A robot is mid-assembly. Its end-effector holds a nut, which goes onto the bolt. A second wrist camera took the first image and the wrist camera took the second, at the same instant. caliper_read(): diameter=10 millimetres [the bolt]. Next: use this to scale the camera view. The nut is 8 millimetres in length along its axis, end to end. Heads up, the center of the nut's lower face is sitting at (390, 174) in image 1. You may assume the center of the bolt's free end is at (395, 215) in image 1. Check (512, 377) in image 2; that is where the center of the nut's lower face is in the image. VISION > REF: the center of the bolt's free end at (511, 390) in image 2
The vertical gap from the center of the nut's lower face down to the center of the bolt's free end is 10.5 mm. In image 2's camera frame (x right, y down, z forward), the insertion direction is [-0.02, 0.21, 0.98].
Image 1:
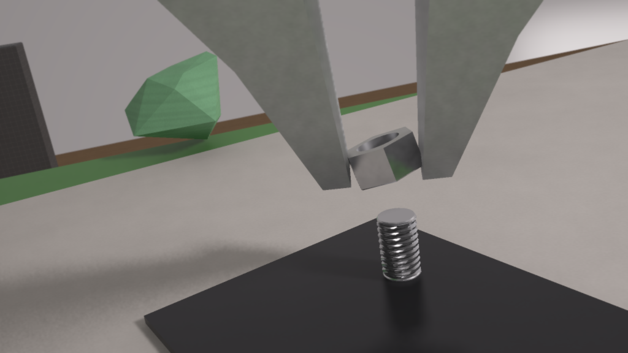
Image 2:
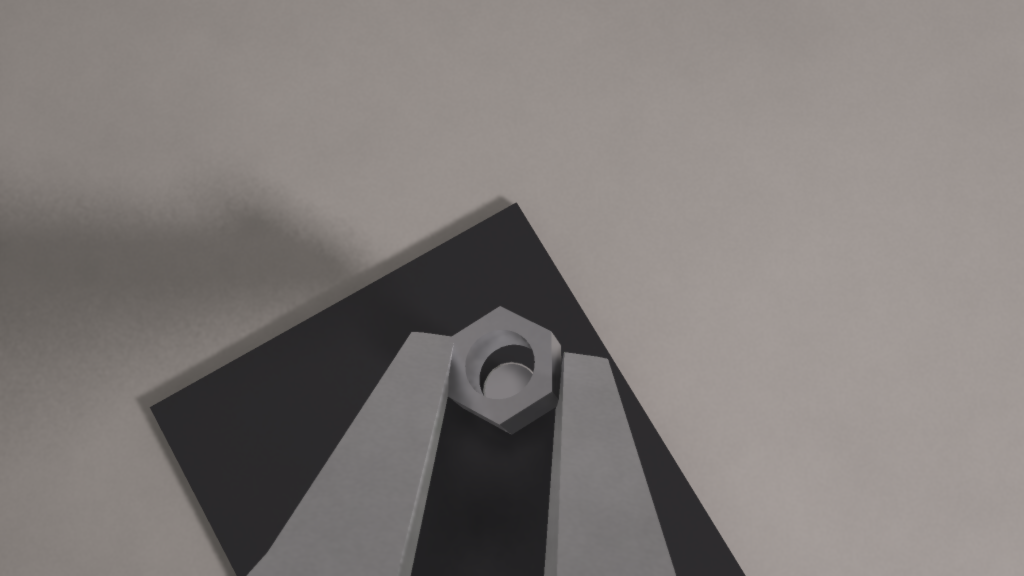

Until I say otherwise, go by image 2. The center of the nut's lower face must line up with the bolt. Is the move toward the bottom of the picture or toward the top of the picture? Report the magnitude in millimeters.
down, 0.9 mm
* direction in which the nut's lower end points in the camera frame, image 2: [0.22, 0.32, 0.92]
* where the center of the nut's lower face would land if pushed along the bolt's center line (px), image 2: (510, 385)
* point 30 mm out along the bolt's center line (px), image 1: (383, 95)
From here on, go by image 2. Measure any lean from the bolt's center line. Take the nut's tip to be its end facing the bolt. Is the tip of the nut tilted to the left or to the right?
The tip is tilted to the right.
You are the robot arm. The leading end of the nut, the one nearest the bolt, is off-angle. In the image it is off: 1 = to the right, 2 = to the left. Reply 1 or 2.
1
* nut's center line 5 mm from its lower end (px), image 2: (505, 369)
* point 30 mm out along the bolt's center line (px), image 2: (517, 366)
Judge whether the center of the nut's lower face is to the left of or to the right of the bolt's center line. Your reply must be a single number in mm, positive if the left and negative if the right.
0.2
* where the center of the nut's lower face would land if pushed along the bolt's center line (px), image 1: (394, 213)
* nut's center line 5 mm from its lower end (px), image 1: (382, 155)
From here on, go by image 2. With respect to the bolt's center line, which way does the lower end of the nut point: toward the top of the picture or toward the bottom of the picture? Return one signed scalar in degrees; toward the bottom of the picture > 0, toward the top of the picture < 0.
7
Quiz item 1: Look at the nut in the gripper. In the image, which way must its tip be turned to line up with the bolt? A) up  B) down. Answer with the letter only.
A
